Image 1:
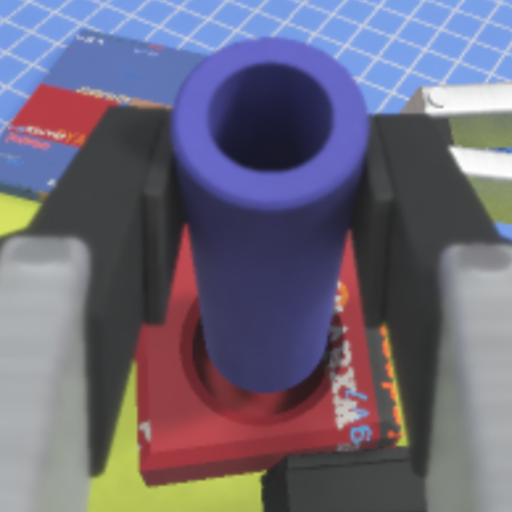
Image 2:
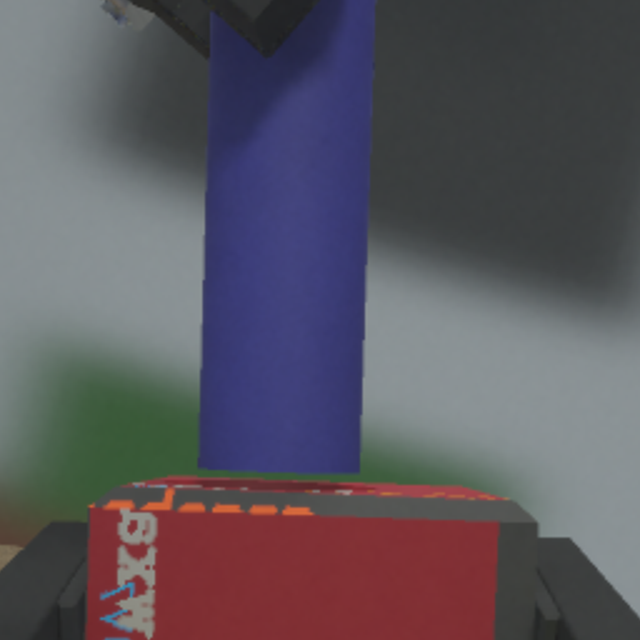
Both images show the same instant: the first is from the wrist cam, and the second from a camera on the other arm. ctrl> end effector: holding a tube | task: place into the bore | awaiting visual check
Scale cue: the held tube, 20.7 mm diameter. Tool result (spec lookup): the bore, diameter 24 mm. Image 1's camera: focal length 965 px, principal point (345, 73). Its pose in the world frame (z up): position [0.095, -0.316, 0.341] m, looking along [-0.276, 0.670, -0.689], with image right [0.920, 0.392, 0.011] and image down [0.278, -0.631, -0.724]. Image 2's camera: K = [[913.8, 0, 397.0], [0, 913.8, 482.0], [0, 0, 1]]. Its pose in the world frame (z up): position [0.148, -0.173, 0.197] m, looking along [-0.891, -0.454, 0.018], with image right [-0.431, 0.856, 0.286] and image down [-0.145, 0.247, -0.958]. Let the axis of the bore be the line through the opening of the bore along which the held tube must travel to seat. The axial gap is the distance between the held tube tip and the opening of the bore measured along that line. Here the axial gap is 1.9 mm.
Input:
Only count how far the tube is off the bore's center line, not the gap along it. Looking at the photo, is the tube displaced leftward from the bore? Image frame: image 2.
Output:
No
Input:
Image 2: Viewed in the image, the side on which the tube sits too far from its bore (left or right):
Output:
Right
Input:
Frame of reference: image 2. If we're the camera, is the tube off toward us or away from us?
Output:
toward us
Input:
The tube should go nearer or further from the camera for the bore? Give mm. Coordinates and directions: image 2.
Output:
Further, 0.8 mm.
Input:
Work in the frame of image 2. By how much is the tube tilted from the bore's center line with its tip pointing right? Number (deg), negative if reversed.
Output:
0
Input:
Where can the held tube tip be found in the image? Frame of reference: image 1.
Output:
(266, 330)
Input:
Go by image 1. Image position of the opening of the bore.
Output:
(262, 341)
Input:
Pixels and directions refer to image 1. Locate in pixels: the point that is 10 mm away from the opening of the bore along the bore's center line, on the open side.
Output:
(263, 322)
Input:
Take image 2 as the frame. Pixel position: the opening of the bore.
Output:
(271, 485)
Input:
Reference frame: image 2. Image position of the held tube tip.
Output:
(279, 470)
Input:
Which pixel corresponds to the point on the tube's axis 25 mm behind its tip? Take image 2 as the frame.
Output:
(285, 275)
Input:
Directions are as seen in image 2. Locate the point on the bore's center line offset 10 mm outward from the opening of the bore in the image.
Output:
(273, 407)
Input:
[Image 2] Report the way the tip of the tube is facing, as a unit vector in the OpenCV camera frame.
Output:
[-0.03, 1.00, 0.03]
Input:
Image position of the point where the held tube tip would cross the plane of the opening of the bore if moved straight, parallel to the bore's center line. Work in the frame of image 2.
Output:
(279, 485)
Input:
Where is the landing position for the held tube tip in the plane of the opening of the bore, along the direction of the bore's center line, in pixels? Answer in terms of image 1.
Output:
(266, 334)
